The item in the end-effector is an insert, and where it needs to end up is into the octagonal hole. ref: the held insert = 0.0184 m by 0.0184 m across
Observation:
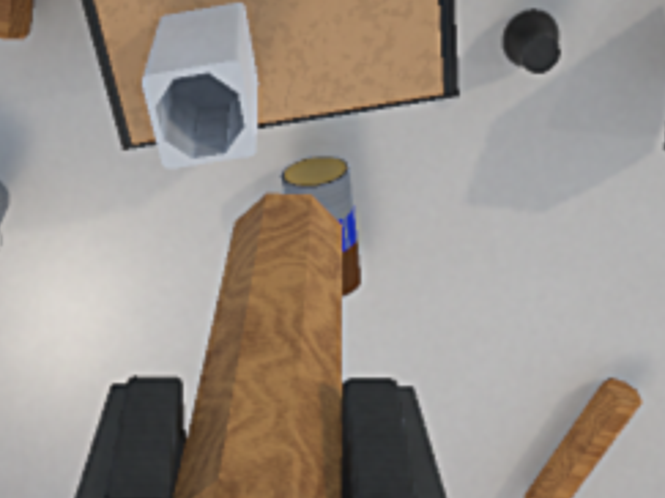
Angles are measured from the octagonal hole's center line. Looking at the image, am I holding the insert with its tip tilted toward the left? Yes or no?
No

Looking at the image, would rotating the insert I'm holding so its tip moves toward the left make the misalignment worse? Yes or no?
No

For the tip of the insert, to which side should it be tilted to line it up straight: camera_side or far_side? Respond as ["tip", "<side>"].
["tip", "camera_side"]

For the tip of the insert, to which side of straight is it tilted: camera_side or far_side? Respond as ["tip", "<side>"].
["tip", "far_side"]

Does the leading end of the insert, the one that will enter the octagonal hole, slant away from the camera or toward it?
away

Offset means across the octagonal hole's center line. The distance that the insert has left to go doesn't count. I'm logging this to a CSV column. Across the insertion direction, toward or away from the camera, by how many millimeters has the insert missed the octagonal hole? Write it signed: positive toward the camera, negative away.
5

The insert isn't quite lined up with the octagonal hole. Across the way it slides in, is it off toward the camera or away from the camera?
toward

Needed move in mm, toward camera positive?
-5 mm

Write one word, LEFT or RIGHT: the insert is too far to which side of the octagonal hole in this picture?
RIGHT

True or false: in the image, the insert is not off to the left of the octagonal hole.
True

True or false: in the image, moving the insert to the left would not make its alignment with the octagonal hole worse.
True
